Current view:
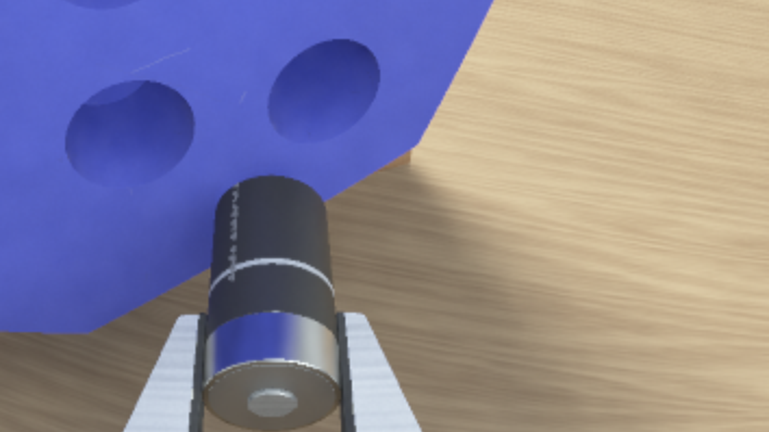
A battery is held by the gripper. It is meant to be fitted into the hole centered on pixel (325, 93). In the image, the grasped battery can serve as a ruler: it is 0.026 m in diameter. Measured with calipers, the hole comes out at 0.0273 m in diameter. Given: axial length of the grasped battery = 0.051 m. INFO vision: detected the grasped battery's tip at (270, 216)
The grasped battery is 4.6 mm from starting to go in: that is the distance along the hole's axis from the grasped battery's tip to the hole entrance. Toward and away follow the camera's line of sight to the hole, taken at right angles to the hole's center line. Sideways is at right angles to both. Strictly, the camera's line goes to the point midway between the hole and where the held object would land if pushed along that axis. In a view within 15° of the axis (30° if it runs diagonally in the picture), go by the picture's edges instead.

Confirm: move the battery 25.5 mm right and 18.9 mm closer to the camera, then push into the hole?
Not yet. Swing the battery's tail end 18° right and 11° farther from the camera, pivoting on its tip. Then make that move, and guide it straight in.
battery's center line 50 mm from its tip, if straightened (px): (367, 385)
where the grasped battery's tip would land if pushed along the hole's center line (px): (263, 203)
